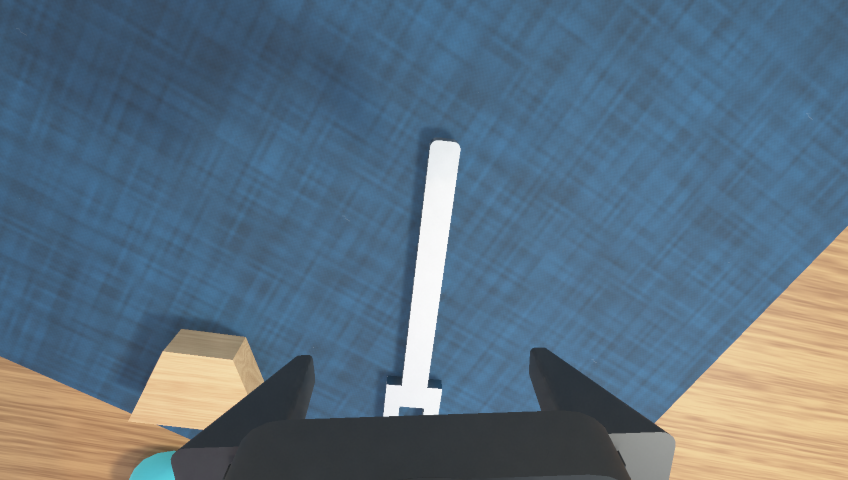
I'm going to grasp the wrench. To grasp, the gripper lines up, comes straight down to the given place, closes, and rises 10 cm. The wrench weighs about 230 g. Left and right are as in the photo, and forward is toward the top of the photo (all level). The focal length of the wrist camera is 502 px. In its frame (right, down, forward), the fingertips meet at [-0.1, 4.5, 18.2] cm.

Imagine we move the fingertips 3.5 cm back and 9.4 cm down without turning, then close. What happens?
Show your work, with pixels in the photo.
Open fingertips: [349, 321] and [488, 316]
Their height above the table: 1.5 cm
Way in: clear.
Between the pads: nothing. They close 0.6 cm short of it.
Answer: The fingers miss it, and close on air.
